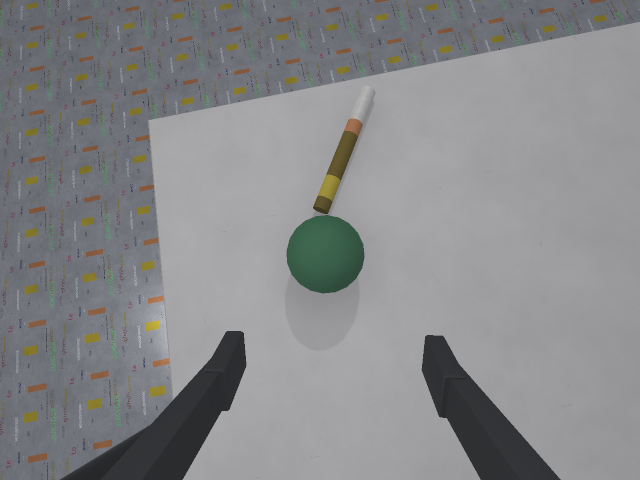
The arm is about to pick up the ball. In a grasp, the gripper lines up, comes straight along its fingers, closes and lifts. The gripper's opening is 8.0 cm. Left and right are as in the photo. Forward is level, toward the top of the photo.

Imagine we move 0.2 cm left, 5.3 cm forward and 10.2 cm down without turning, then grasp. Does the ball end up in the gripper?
No

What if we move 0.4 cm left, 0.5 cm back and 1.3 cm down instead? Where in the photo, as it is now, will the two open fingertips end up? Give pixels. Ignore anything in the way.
[243, 357] and [407, 361]

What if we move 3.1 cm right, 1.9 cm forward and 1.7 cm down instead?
[315, 306] and [473, 309]

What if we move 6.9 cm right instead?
[397, 349] and [582, 354]

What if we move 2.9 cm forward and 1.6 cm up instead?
[239, 282] and [428, 285]

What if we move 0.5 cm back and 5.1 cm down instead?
[268, 348] and [401, 351]

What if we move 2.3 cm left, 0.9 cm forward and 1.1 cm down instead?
[207, 327] and [368, 331]

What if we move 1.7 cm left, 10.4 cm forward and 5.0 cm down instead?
[247, 180] and [366, 180]

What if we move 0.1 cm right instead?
[248, 349] and [426, 353]
